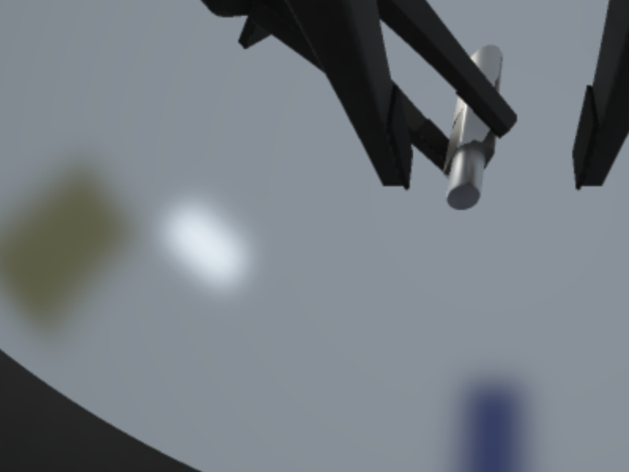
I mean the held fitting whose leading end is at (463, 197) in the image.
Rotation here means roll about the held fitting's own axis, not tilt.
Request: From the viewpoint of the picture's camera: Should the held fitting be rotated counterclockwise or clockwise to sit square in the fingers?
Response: Clockwise
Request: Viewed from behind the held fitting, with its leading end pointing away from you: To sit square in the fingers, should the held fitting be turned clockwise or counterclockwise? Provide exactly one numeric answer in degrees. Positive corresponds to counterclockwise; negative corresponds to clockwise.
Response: +17.5
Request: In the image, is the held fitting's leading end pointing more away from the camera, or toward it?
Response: Toward
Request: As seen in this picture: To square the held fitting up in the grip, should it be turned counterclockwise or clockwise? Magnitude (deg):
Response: 17.5° clockwise
